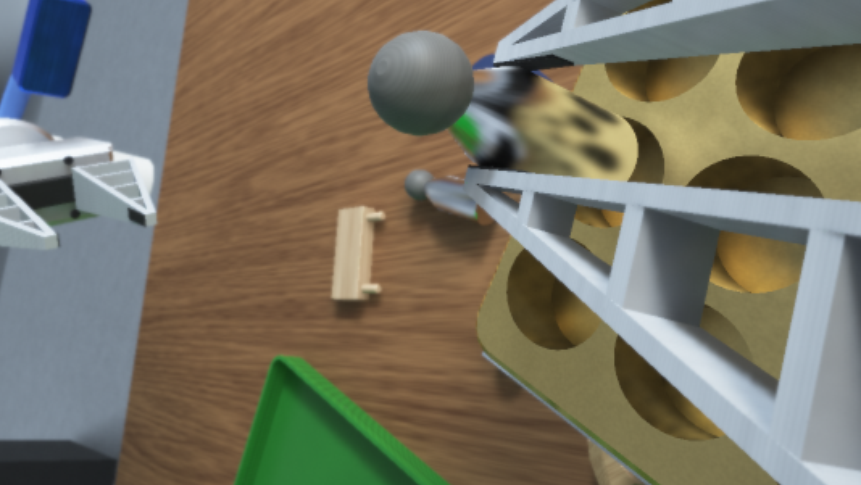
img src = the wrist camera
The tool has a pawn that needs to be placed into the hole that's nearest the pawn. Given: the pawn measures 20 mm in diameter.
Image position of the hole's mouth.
[605, 171]
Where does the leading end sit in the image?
[592, 155]
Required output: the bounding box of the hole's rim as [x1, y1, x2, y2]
[554, 116, 664, 227]
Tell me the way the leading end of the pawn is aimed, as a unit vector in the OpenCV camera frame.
[0.80, 0.26, 0.54]
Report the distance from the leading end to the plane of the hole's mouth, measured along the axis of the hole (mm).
5
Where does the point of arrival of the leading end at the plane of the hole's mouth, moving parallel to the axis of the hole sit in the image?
[606, 161]
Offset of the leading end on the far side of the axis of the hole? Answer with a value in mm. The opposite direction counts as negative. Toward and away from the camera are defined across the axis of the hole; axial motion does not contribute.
1
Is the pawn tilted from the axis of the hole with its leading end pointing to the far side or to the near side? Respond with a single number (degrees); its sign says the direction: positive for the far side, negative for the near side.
0.0
